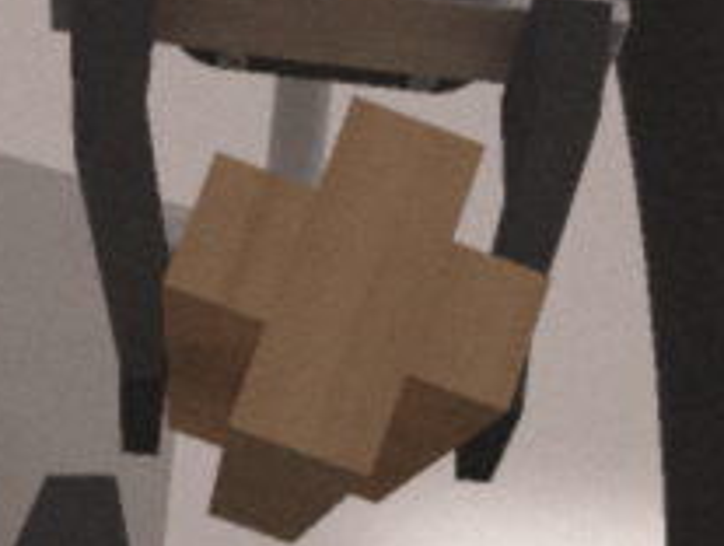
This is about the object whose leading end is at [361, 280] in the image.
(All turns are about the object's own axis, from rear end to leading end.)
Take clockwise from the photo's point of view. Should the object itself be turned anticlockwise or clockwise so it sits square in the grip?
anticlockwise
